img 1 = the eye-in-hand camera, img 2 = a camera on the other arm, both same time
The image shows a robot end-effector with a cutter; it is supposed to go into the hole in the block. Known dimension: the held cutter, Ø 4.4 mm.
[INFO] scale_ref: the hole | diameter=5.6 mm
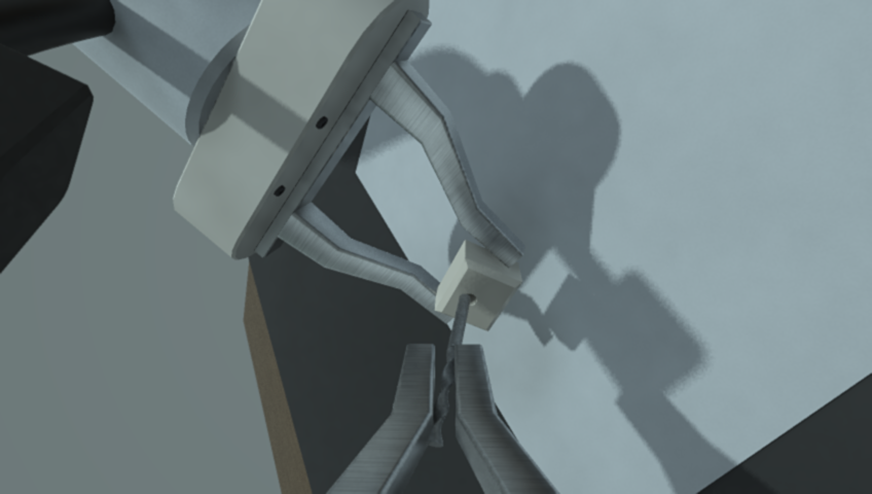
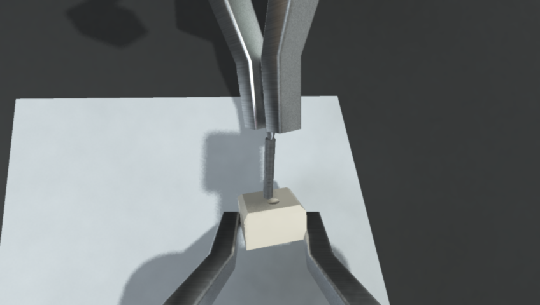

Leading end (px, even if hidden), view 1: [465, 297]
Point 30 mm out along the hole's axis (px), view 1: [470, 353]
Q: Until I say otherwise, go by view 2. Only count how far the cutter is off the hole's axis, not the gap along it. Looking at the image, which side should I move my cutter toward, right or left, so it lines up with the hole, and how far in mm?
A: Right, 2.4 mm
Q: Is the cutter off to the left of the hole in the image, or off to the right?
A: It's off to the left.
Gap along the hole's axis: 4.5 mm
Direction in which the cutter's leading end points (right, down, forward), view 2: [-0.04, 0.93, 0.38]
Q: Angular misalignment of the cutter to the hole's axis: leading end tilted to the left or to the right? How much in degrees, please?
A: 5° left
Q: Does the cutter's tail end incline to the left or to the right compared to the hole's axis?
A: Right
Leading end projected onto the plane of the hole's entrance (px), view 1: [465, 290]
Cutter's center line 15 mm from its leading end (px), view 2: [269, 166]
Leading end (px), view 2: [267, 196]
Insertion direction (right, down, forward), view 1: [0.05, -0.50, 0.87]
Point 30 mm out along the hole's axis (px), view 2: [269, 139]
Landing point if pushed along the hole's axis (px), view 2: [268, 205]
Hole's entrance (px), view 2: [273, 201]
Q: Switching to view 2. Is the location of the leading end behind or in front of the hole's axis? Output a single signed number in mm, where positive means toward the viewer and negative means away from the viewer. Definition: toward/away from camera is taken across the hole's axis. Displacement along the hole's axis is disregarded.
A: 4.2
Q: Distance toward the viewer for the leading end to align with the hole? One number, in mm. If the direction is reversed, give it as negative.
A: -4.2
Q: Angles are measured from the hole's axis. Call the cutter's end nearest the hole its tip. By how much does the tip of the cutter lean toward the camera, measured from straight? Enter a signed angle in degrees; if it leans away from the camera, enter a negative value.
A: -5°
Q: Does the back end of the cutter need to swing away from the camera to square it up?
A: Yes
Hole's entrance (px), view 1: [469, 299]
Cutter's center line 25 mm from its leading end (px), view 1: [455, 343]
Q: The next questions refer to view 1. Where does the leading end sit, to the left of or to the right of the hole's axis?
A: Left
